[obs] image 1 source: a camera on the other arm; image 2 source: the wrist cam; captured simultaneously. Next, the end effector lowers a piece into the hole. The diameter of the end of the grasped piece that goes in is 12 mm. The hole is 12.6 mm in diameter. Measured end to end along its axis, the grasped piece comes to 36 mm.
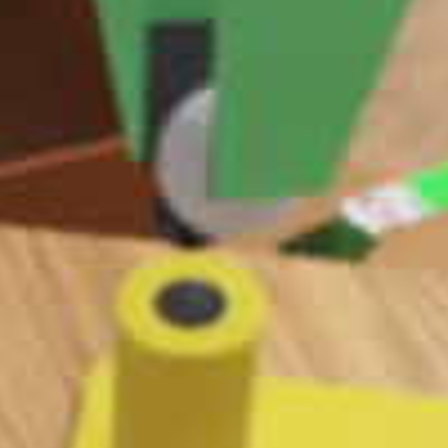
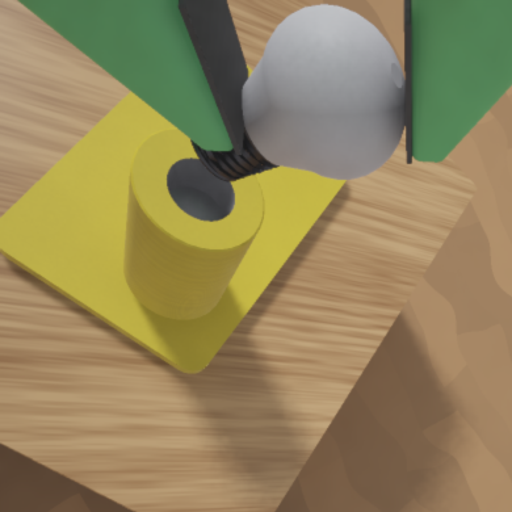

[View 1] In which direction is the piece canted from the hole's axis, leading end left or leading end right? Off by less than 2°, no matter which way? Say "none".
Left
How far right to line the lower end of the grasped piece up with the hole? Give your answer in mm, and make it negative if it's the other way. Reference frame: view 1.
1.3
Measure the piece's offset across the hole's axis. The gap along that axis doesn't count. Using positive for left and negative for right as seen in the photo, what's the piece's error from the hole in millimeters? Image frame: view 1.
+1.3 mm
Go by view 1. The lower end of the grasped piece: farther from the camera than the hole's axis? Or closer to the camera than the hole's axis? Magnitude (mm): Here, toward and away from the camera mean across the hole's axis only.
Closer, 0.3 mm
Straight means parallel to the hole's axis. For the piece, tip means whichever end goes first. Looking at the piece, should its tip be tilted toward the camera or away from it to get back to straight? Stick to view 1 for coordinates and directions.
toward
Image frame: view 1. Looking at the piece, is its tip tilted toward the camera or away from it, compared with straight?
away
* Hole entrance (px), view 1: (190, 303)
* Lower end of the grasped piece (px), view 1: (188, 217)
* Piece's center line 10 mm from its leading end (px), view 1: (205, 196)
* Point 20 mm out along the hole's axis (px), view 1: (197, 209)
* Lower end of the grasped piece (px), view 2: (215, 145)
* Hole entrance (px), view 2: (201, 189)
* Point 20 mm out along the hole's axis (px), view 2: (219, 134)
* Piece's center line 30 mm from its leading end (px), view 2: (360, 89)
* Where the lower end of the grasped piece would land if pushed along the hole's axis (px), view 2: (200, 195)
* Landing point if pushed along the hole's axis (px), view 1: (182, 304)
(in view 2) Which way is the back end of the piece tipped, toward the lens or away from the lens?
Away from the lens
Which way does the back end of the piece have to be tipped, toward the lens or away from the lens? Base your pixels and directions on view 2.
Toward the lens
